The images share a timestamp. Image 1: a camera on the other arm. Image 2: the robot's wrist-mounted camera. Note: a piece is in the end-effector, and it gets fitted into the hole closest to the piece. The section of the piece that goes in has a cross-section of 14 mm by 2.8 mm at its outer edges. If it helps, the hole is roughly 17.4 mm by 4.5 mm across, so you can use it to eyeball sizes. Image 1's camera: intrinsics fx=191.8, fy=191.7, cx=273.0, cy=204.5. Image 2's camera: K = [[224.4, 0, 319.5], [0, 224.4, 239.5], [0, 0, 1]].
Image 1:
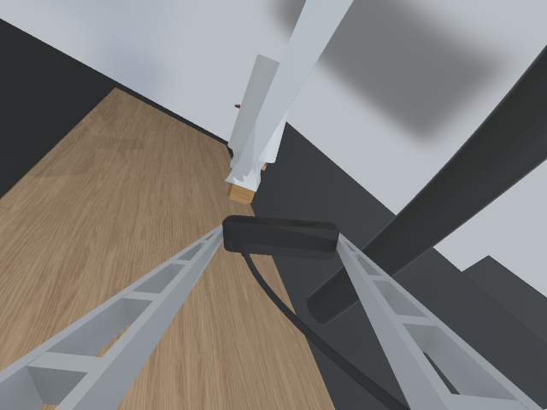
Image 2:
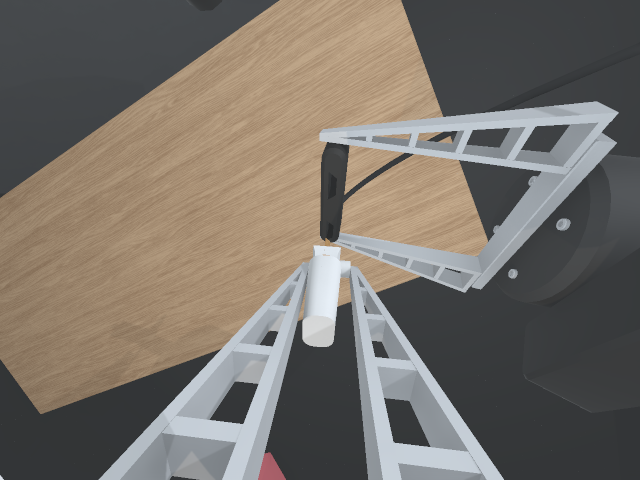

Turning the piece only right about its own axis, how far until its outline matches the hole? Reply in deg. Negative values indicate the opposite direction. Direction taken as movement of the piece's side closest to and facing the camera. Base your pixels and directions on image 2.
0.6

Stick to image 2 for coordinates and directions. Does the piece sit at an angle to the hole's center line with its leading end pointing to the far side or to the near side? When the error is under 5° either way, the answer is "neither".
Far side

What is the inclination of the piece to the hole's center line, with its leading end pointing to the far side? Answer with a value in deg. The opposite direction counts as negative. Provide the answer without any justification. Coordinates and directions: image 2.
17.9

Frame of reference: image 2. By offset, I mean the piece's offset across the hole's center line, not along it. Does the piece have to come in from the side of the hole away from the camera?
Yes

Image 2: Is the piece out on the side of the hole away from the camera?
Yes

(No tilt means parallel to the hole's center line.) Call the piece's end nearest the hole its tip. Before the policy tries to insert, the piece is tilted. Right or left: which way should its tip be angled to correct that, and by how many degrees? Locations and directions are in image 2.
Right, 2.9 degrees
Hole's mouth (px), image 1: (244, 219)
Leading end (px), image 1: (238, 200)
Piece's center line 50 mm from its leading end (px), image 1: (267, 100)
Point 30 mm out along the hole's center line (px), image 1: (243, 166)
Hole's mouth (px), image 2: (329, 231)
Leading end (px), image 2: (327, 247)
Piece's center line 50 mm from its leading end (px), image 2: (321, 306)
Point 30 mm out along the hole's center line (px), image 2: (321, 267)
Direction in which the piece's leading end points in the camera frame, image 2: [0.08, -0.47, 0.88]
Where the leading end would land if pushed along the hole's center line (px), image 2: (330, 234)
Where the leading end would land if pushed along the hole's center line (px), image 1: (238, 219)

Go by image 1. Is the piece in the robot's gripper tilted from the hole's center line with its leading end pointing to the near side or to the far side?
Far side

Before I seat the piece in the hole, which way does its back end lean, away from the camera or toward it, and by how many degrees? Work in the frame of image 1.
Toward the camera, by 9.2 degrees.

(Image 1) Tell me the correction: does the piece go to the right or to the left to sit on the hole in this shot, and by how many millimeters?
To the right, 2.9 millimeters

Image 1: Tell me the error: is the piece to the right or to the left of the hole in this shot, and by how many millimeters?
To the left, 2.9 millimeters
